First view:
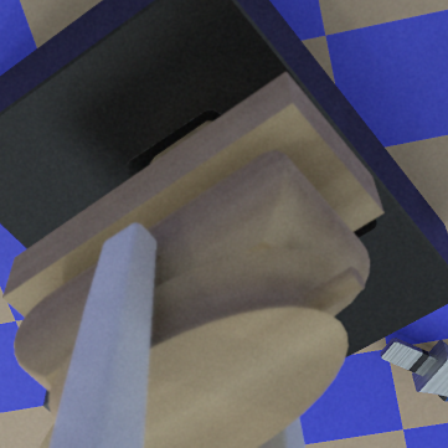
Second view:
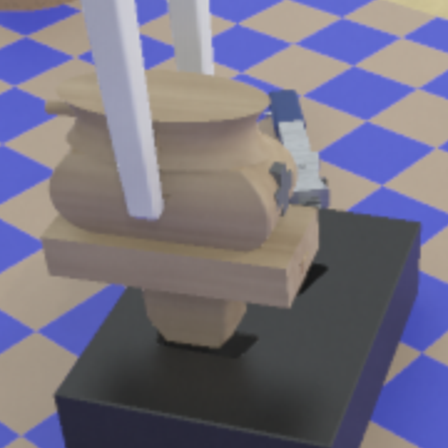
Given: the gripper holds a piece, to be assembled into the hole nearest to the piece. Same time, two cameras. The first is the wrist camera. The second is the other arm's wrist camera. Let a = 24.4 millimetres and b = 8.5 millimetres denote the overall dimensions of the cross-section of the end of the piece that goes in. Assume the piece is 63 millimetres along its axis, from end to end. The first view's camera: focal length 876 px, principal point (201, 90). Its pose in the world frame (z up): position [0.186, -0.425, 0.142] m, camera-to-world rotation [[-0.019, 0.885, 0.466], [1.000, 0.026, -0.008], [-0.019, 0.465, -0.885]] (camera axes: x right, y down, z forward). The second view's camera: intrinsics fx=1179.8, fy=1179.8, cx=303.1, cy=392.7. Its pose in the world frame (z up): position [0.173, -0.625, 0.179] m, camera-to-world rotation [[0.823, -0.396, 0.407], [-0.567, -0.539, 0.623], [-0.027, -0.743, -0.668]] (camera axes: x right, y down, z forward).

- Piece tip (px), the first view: (190, 149)
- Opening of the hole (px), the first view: (182, 153)
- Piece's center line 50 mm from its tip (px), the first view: (186, 336)
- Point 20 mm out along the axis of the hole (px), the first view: (177, 216)
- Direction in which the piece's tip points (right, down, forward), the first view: [0.00, -0.45, 0.89]
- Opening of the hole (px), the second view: (203, 339)
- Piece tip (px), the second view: (195, 336)
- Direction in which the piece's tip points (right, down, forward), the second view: [0.05, 0.75, 0.66]
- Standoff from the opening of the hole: 0.4 mm
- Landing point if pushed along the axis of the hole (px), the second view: (195, 337)
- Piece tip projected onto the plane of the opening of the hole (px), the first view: (190, 148)
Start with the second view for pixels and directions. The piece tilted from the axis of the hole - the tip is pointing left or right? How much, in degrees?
Right, 1 deg
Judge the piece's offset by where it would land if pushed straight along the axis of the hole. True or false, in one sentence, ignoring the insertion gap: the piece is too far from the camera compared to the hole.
True, it is too far from the camera.
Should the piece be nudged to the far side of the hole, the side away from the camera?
No
